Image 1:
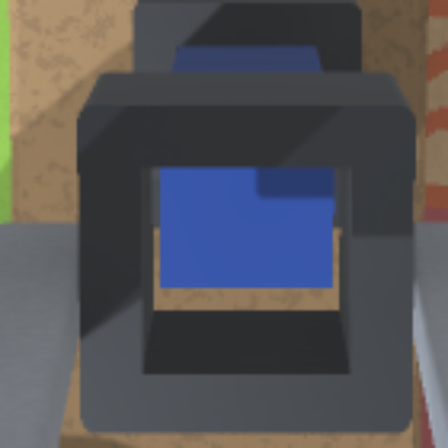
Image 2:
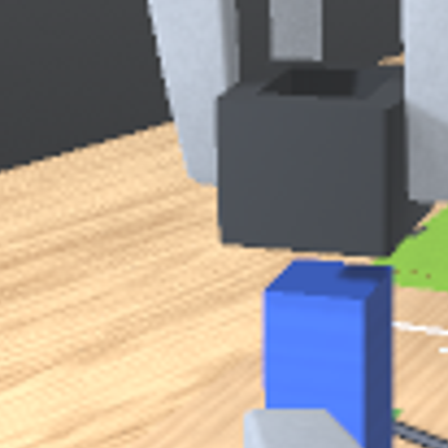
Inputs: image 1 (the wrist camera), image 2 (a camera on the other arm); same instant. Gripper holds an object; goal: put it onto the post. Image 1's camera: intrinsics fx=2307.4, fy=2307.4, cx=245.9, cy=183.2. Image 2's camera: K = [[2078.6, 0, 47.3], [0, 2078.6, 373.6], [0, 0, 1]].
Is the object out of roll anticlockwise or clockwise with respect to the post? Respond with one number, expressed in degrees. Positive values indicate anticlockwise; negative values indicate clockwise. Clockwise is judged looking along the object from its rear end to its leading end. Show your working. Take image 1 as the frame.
Across its leading end, its midline runs from (96, 219) to (396, 219)
Matched to the post, that would run from (96, 218) to (396, 220)
So it's rolled about 0°
So: 0
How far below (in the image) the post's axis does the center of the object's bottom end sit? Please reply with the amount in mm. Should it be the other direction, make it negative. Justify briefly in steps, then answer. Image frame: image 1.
Leading end at (246, 219), post at (246, 202)
Gap along the axis ≈ 7.0 mm
Pushed straight on, it lands at (246, 202)
Its miss has a component of 0.1 px toward the top of the picture
Scale that way ≈ 13.01 px/mm
Offset = 0.1 / 13.01 = 0.0 mm
So: 0.0
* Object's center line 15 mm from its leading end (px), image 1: (246, 261)
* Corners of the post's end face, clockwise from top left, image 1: (159, 116), (334, 116), (332, 287), (160, 287)
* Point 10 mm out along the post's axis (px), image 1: (246, 227)
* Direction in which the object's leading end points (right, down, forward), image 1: [0.00, -0.17, 0.99]
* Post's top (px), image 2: (329, 278)
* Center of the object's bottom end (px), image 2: (328, 225)
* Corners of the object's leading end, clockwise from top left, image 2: (216, 245), (273, 194), (436, 206), (388, 260)
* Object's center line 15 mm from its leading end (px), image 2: (327, 109)
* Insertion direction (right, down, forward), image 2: [0.06, 0.93, 0.37]
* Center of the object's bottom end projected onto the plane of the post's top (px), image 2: (328, 278)
